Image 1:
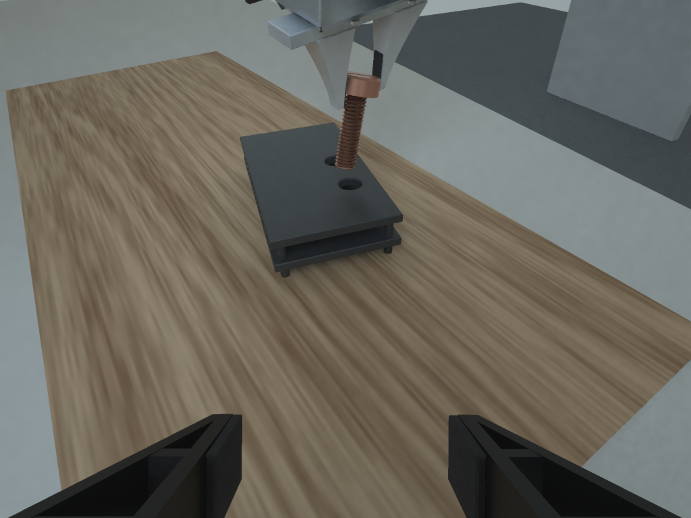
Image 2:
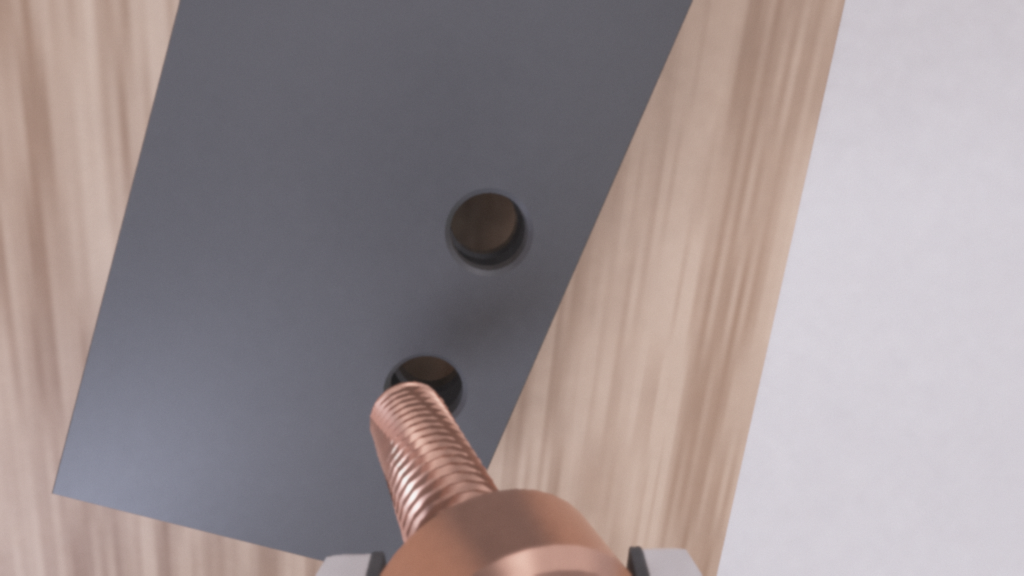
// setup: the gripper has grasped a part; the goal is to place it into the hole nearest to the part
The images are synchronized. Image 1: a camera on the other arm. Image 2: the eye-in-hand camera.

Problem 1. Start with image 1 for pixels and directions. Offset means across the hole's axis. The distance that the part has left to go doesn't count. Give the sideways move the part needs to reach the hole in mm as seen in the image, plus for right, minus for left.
+3 mm

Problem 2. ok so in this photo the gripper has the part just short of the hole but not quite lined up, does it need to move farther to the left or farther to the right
farther to the right

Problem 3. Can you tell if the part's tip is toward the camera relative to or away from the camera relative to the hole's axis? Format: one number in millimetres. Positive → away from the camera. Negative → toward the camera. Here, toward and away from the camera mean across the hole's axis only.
0

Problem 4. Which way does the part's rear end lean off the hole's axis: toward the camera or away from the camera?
away

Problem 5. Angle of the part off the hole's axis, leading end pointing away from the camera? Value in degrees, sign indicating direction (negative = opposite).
-11

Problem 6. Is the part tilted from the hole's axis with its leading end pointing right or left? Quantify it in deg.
left, 11°

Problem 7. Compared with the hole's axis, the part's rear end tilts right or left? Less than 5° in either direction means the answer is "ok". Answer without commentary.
right
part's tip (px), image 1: [344, 166]
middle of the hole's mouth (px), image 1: [350, 183]
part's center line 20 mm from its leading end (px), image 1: [350, 131]
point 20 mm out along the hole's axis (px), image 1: [349, 152]
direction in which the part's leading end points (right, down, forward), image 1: [-0.16, 0.86, 0.48]
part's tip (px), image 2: [407, 415]
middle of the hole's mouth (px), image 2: [425, 392]
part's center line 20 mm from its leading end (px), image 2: [437, 483]
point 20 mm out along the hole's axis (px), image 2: [419, 451]
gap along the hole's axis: 12 mm
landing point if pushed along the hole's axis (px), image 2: [412, 385]
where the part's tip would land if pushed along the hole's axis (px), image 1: [345, 184]
